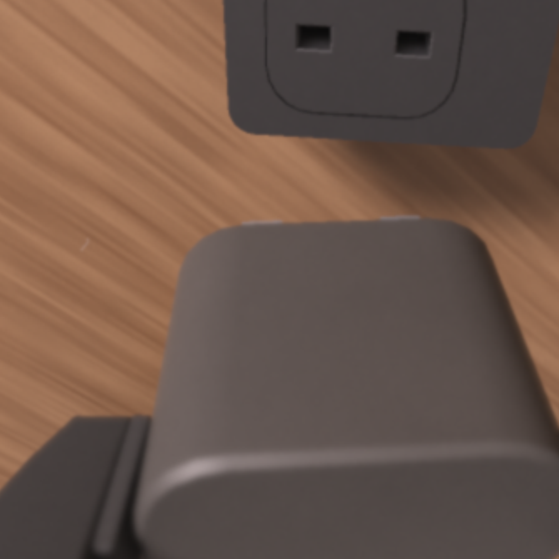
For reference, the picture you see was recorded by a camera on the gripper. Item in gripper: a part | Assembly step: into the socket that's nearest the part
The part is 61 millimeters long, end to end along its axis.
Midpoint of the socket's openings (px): x=364, y=41
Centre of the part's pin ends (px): x=331, y=227
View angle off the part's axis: 31 degrees
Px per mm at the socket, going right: 4.5
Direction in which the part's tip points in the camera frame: [-0.07, -0.62, 0.78]
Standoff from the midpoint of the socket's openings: 65.1 mm
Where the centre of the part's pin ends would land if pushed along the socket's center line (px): x=340, y=80

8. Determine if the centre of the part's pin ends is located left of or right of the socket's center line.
Left

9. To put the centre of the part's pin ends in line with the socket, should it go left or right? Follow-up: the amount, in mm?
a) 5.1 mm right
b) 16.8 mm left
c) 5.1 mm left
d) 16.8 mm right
a

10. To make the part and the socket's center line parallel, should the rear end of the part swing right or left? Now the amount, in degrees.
Left, 5 degrees

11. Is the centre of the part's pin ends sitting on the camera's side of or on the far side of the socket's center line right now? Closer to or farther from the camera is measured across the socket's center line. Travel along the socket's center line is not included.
Far side

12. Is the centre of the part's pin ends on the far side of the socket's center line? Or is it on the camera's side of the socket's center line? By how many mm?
Far side, 8.9 mm

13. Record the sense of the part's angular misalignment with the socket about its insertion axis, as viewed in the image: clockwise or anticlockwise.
anticlockwise

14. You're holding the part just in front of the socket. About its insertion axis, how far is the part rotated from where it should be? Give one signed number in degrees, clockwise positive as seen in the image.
-3°

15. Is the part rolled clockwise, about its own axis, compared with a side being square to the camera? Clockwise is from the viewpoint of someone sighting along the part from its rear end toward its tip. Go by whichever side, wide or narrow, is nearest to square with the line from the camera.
Yes
